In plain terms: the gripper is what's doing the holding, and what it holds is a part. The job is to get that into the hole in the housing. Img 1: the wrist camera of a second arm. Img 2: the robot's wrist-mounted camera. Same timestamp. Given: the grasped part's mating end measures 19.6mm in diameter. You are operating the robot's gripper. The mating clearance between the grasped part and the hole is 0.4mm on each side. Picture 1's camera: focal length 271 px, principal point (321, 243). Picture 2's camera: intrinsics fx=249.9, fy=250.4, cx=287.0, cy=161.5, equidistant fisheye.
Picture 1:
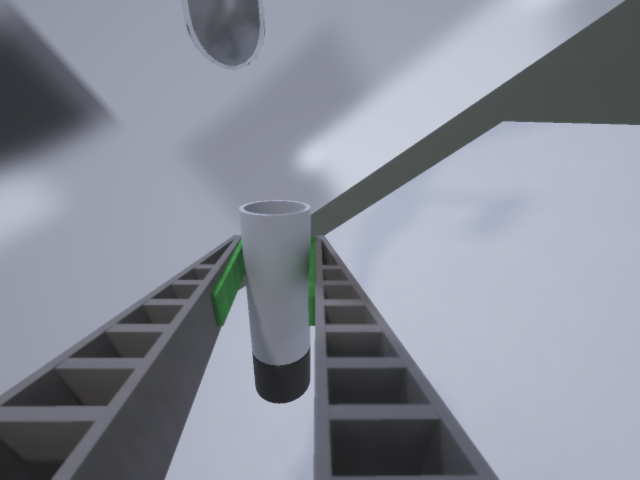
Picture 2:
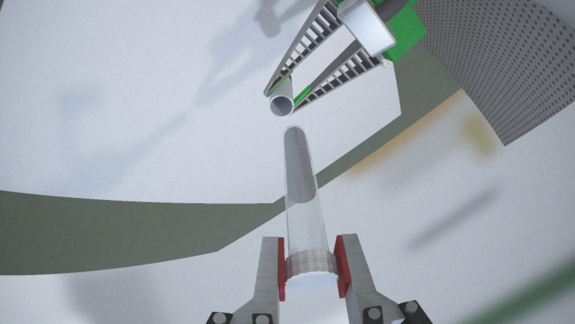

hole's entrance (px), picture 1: (275, 206)
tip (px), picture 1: (231, 68)
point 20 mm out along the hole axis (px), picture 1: (272, 142)
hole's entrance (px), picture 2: (281, 106)
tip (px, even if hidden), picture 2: (293, 130)
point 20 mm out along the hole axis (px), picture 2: (281, 116)
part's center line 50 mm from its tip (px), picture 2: (299, 173)
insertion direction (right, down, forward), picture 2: [-0.01, -0.63, 0.78]
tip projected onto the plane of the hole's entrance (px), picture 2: (292, 109)
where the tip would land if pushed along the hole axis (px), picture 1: (243, 210)
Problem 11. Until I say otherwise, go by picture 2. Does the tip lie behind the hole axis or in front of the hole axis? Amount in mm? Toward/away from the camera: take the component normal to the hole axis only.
behind, 3.0 mm
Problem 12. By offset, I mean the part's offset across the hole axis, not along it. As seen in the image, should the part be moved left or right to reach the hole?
Left
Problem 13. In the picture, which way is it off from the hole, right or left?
right
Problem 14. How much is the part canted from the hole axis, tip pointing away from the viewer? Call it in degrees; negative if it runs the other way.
-1
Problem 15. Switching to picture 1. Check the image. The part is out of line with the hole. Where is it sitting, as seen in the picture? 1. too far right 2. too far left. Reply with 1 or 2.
2
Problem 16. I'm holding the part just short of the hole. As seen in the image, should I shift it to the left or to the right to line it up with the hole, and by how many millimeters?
To the right, 9.9 mm
